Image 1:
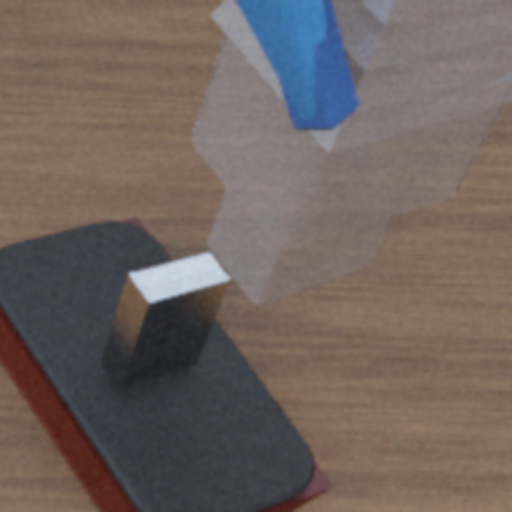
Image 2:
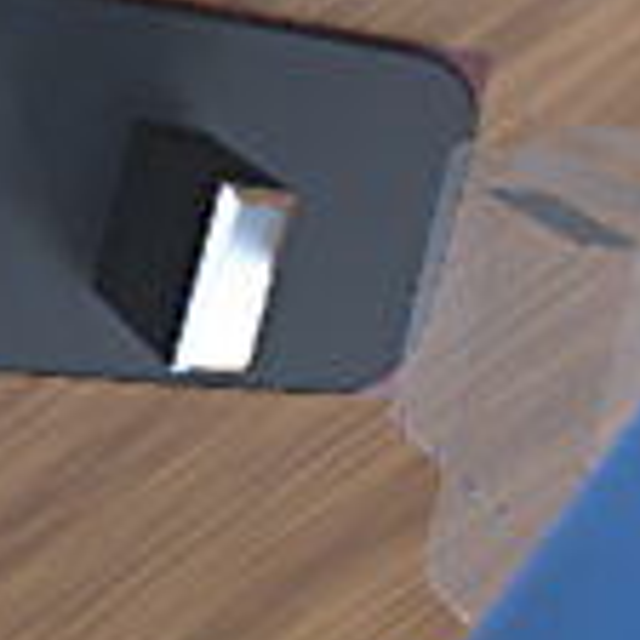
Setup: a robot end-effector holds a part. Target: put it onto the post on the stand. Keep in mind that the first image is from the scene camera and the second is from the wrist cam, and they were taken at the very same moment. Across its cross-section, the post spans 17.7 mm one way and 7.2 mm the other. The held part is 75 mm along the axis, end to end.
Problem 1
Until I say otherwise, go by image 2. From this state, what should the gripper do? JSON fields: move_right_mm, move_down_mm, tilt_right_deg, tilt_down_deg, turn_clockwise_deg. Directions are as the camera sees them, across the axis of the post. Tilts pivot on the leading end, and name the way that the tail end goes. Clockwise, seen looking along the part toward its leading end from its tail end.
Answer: {"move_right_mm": -16.9, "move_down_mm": 1.6, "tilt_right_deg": 0, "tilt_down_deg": 0, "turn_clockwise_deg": 2}
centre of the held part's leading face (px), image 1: x=288, y=256
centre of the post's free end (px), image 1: x=181, y=271
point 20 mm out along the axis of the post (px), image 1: x=210, y=189
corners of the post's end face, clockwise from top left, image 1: x=139, y=271, x=209, y=252, x=223, y=271, x=153, y=290
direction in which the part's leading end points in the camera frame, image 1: [-0.32, 0.54, 0.78]
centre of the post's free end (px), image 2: x=240, y=285
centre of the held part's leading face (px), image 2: x=492, y=286
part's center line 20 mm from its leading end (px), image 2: x=604, y=360
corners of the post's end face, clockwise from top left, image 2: x=238, y=203, x=285, y=208, x=242, y=366, x=195, y=363
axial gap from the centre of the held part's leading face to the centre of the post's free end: 18 mm
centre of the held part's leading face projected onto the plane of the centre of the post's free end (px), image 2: x=408, y=230
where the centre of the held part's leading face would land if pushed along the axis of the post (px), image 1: x=259, y=324

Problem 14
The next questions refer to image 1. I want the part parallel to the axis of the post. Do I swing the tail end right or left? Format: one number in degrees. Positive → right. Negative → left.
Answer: 0
